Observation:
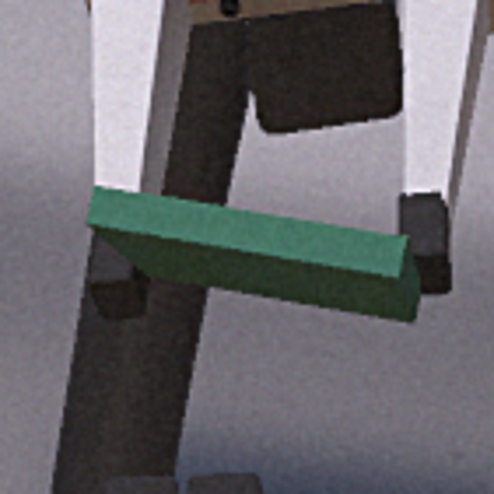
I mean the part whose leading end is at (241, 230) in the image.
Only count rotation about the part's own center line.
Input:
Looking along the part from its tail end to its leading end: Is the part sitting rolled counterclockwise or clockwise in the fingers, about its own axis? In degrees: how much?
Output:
counterclockwise, 14.6 deg
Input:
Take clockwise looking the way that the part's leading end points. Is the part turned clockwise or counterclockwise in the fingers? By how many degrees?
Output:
counterclockwise, 14.6 deg
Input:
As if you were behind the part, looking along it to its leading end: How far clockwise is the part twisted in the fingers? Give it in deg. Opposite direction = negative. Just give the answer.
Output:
-14.6
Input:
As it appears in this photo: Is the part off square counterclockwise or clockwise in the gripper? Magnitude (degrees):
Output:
clockwise, 14.6 deg
